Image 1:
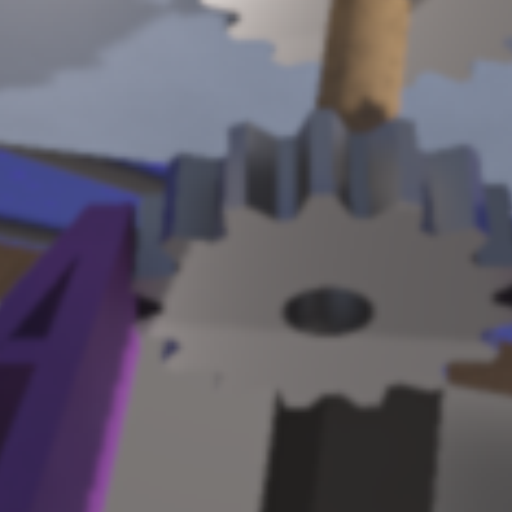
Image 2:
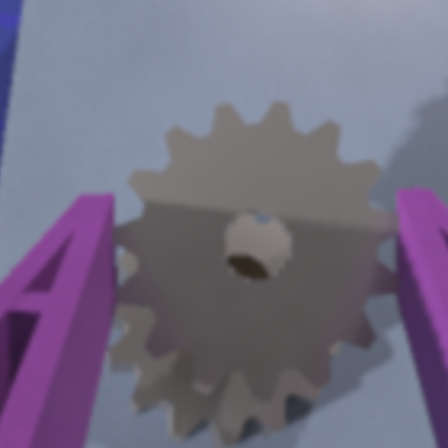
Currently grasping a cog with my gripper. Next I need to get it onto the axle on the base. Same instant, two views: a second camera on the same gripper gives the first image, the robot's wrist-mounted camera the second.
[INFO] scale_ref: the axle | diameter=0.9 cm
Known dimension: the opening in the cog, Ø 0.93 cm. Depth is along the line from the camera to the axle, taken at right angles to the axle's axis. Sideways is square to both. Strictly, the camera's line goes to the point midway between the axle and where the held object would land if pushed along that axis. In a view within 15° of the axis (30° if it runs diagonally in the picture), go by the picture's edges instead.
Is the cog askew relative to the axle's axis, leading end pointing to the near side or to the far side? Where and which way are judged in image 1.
far side
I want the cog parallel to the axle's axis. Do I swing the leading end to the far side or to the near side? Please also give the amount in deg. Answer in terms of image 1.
near side, 14 degrees
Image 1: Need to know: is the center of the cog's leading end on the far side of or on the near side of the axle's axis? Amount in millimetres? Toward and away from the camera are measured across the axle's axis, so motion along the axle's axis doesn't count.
far side, 4.2 mm
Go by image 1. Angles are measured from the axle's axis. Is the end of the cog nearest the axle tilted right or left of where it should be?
left
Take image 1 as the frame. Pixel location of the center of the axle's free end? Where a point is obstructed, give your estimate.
x=349, y=167
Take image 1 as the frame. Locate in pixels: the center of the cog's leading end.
x=327, y=229
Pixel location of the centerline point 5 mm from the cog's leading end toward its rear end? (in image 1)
x=327, y=271
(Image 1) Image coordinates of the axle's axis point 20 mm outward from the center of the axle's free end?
x=324, y=361
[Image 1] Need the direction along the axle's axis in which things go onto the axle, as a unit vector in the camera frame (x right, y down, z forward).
[0.12, -0.82, 0.56]
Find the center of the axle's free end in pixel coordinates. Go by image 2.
x=240, y=284
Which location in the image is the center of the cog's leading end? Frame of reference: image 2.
x=256, y=246
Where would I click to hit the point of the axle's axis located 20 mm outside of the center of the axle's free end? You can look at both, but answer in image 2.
x=261, y=248
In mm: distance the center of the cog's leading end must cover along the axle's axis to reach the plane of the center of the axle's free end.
5.4 mm
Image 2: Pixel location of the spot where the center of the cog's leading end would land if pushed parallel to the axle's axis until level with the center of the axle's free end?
x=251, y=256
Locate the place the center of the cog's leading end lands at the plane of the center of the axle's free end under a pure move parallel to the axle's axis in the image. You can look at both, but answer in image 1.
x=333, y=181
